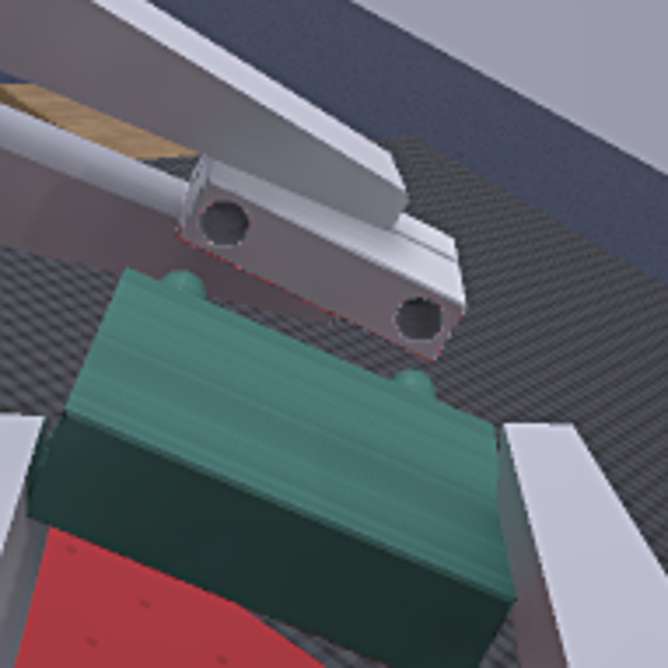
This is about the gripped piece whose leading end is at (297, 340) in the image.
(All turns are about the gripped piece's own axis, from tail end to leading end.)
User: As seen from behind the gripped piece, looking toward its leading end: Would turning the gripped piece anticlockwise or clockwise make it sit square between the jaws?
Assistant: anticlockwise
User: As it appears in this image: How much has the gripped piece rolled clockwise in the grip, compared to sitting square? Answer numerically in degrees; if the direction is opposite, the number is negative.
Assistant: +22
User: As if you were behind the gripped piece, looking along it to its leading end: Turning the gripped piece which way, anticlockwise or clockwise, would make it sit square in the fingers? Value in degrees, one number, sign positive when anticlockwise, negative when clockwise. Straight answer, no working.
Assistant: +22
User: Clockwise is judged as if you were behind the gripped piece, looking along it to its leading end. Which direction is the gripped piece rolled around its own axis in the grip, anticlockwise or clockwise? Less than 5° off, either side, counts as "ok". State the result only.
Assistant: clockwise
